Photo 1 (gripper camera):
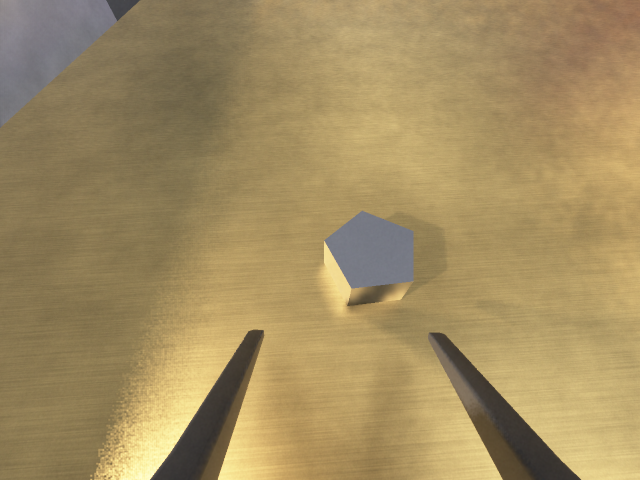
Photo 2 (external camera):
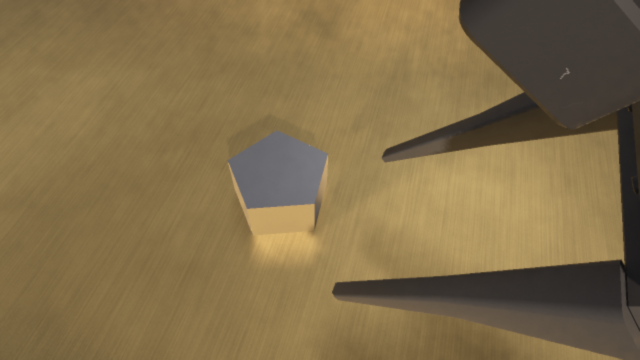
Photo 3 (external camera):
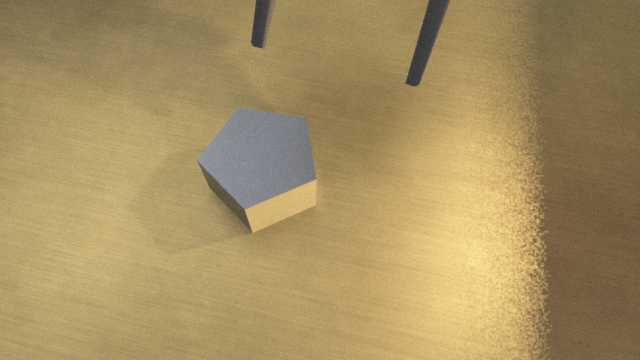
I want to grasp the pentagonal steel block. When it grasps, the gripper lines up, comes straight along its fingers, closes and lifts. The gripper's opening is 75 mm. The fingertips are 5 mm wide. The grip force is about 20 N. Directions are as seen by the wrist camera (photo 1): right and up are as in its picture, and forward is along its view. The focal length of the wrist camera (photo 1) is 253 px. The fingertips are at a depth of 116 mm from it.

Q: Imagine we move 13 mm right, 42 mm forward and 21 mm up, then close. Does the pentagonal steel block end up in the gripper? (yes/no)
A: yes

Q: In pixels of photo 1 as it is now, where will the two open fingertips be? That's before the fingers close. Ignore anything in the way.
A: (299, 274) and (420, 275)
